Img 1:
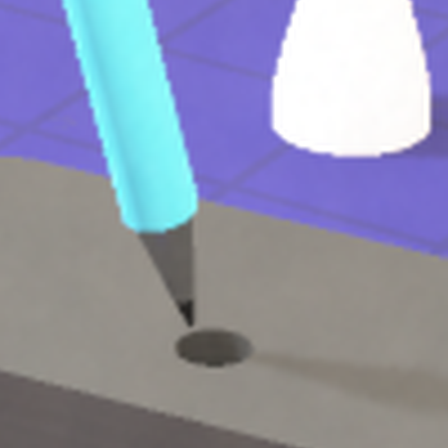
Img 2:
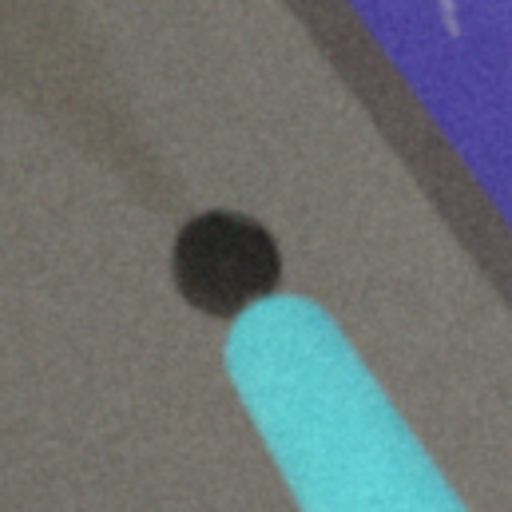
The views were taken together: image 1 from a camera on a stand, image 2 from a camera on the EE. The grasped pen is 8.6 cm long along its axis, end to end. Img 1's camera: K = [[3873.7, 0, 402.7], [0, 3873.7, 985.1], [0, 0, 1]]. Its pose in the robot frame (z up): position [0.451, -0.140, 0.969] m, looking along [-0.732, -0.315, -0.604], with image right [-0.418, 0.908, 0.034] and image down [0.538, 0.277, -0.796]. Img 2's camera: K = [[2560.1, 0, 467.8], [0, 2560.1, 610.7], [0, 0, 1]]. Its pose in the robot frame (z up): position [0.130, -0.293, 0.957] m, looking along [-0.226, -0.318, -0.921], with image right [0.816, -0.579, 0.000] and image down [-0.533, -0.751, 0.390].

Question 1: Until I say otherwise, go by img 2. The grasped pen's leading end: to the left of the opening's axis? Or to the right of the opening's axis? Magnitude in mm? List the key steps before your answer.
Leading end at (248, 295), opening at (225, 264)
Gap along the axis ≈ 2.7 mm
Pushed straight in, it lands at (251, 286)
Its miss has a component of 31.0 px to the right
Scale that way ≈ 12.09 px/mm
Offset = 31.0 / 12.09 = 2.6 mm
So: Right, 2.6 mm

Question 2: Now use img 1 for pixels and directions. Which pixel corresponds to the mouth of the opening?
(213, 347)

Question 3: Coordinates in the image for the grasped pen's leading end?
(191, 324)

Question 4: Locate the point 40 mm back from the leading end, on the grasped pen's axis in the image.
(113, 31)

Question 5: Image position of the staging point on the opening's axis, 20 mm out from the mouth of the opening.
(214, 194)

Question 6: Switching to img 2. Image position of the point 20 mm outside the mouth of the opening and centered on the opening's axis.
(202, 334)

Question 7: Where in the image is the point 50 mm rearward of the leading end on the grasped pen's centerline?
(377, 503)

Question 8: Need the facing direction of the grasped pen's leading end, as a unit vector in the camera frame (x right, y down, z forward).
[-0.24, -0.38, 0.89]

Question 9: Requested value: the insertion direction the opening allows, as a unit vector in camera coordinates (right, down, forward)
[0.00, -0.39, 0.92]

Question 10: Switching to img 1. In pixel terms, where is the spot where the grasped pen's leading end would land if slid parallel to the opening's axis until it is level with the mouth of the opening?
(191, 344)

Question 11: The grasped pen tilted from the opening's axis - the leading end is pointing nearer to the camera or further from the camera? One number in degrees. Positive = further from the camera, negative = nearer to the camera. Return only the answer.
7

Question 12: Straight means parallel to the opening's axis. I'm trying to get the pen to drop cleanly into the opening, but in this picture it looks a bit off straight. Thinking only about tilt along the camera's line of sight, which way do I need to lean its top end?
Away from the camera
